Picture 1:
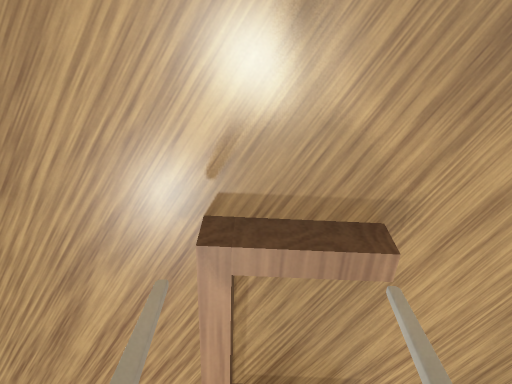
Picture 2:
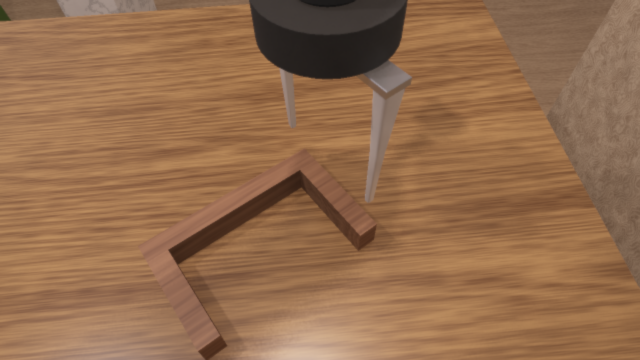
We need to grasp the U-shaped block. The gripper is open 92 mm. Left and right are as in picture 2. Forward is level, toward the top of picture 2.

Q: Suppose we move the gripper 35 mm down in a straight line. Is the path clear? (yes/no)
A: no
